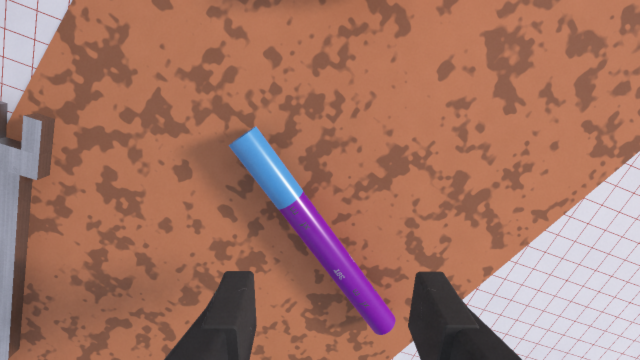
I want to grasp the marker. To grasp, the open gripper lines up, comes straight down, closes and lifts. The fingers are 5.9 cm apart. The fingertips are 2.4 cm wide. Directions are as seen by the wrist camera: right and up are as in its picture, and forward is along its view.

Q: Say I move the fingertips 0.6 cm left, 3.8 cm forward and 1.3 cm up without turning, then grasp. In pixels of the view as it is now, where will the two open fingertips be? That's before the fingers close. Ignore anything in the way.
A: (259, 244) and (376, 245)

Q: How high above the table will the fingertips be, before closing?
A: 2.2 cm

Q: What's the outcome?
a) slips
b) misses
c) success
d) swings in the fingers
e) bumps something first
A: b

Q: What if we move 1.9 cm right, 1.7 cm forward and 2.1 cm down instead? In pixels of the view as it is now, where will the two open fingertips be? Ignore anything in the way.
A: (306, 333) and (442, 332)

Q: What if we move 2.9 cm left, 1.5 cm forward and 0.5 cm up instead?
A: (193, 275) and (332, 275)

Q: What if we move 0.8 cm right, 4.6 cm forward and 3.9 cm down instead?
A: (289, 340) and (401, 339)

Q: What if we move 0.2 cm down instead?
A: (255, 304) and (411, 304)

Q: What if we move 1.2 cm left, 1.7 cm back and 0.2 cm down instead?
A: (208, 328) and (390, 327)

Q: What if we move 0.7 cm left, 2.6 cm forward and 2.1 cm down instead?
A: (251, 324) and (379, 324)

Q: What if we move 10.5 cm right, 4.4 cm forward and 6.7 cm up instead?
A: (476, 136) and (587, 139)

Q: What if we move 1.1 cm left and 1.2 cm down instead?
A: (227, 333) and (383, 332)
